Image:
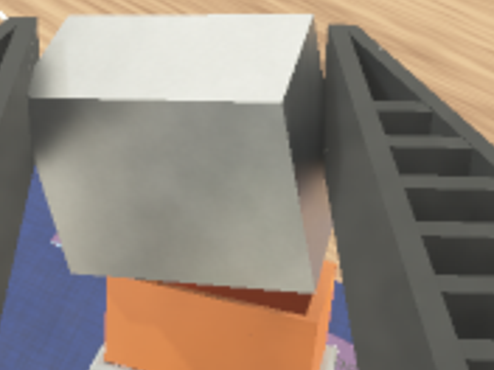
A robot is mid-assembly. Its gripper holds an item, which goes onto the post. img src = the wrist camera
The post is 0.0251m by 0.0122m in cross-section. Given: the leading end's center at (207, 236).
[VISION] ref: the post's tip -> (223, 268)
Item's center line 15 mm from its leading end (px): (183, 134)
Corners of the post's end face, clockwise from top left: (140, 219), (336, 263), (318, 323), (107, 273)
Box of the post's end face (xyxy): [107, 219, 336, 323]
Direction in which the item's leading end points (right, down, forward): [0.20, 0.83, 0.51]
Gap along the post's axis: 4.9 mm
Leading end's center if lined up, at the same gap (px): (226, 234)
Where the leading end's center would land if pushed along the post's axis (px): (204, 270)
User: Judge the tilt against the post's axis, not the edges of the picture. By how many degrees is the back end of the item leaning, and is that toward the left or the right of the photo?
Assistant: 13°, toward the left.
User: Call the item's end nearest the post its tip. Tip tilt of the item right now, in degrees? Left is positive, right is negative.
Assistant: -13°
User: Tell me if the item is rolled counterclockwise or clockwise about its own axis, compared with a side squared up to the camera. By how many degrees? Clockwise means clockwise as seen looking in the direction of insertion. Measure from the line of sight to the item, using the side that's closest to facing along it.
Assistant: 24° clockwise
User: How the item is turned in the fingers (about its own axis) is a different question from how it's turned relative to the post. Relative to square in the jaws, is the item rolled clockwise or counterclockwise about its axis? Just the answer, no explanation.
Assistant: Clockwise
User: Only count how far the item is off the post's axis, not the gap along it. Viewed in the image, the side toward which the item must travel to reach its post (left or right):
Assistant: Right
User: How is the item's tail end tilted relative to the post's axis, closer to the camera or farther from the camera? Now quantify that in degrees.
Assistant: 9° closer
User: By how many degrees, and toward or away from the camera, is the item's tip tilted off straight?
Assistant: 9 degrees, away from the camera.
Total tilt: 16°
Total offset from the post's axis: 2.4 mm
